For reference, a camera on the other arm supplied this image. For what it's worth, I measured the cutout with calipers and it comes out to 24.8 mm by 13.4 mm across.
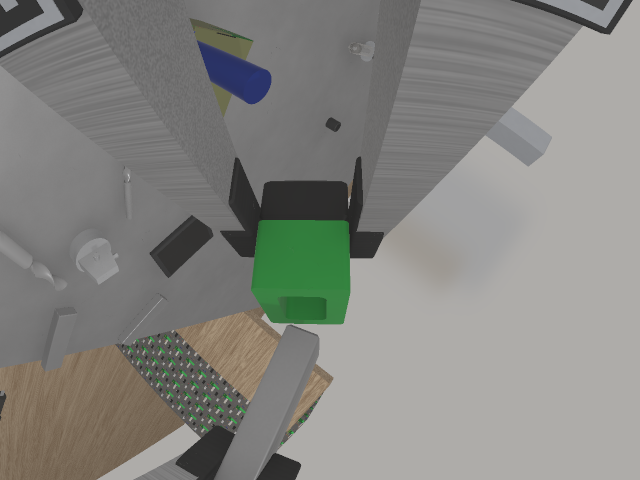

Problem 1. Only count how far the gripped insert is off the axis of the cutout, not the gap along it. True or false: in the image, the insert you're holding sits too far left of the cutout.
False

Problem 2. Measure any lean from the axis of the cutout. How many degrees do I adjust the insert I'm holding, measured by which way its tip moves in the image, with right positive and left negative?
-21°

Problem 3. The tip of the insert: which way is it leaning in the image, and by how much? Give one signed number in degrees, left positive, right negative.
-21°

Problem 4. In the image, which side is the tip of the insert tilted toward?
Right

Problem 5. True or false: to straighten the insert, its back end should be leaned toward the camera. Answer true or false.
false

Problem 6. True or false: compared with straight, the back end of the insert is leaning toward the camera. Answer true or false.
true

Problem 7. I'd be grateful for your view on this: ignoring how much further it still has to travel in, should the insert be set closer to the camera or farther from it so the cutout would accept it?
closer

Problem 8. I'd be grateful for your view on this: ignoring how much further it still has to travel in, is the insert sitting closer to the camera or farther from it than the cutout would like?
farther
